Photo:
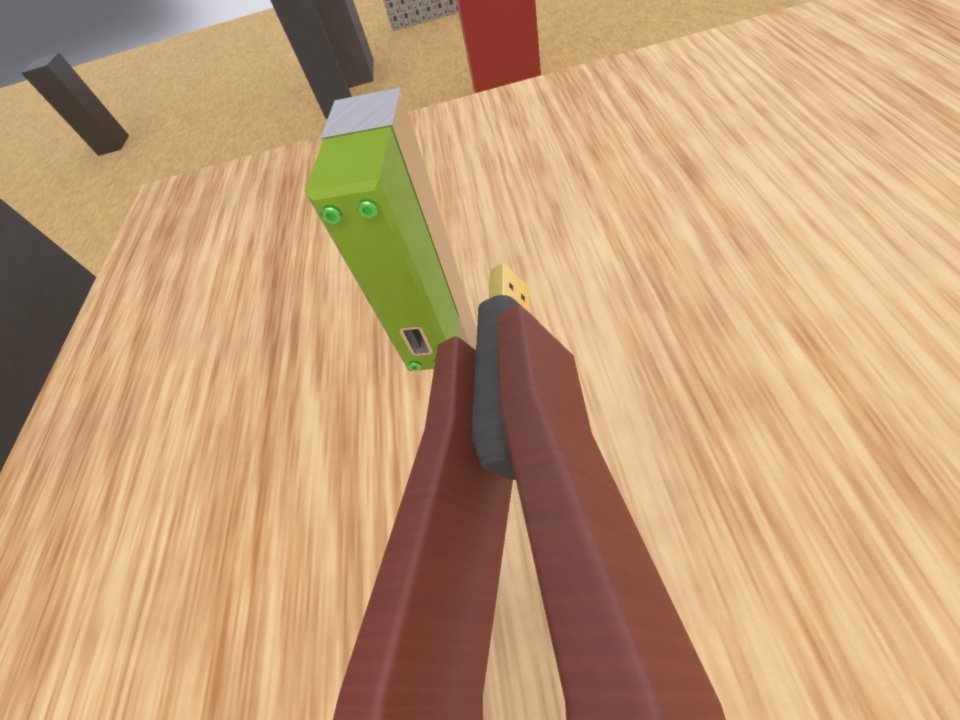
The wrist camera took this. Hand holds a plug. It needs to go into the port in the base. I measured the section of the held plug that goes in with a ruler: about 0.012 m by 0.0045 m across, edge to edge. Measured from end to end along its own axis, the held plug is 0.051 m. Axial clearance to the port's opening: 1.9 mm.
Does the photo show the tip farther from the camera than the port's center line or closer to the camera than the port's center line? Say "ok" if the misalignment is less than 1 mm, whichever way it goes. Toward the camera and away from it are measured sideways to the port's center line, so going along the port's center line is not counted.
Closer
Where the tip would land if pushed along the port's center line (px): (509, 273)
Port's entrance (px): (416, 341)
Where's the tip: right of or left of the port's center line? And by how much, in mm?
25.9 mm right
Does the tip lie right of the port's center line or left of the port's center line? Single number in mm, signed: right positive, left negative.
+25.9
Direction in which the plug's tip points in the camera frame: [0.04, -0.85, 0.52]
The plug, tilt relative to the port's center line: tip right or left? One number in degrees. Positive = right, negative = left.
+1
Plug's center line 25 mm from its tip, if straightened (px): (512, 356)
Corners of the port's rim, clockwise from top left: (402, 330), (418, 328), (430, 352), (414, 353)
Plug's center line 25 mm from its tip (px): (509, 360)
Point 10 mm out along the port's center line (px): (413, 367)
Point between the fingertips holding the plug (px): (506, 351)
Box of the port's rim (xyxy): [402, 328, 430, 353]
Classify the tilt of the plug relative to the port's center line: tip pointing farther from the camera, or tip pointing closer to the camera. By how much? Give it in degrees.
3 deg closer
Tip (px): (510, 278)
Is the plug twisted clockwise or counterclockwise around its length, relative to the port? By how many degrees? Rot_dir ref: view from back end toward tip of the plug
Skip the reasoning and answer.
27 deg counterclockwise
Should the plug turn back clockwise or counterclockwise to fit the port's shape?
clockwise
